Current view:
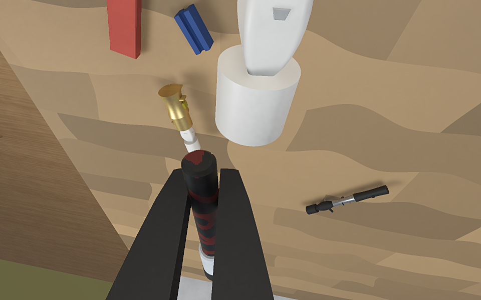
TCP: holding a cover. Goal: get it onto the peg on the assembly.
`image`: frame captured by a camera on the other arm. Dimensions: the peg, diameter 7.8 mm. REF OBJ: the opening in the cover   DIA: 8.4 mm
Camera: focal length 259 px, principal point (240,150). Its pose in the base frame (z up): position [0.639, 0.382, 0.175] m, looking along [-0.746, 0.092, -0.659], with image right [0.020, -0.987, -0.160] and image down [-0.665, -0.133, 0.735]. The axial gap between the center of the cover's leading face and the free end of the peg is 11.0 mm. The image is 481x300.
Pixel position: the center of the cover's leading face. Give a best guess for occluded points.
(249,121)

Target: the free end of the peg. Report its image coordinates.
(198,160)

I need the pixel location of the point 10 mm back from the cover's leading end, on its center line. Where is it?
(257,76)

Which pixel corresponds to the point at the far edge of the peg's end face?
(198,150)

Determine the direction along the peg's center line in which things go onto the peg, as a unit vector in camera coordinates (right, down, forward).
[-0.02, 0.66, 0.75]

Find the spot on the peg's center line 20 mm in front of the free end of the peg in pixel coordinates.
(185,81)

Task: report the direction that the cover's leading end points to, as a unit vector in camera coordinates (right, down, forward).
[-0.11, 0.64, 0.76]

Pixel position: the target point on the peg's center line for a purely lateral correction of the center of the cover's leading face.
(192,123)

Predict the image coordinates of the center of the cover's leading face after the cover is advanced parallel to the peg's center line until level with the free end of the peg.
(247,158)

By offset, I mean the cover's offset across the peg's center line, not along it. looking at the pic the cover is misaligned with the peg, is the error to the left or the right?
to the right

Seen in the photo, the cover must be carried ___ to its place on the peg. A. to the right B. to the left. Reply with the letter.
B

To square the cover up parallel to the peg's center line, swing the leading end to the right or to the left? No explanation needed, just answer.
right

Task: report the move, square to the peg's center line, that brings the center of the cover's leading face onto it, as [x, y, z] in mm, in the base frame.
[0.0, 10.3, 2.3]

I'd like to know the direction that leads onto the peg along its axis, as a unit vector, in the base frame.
[-1.00, 0.00, -0.01]
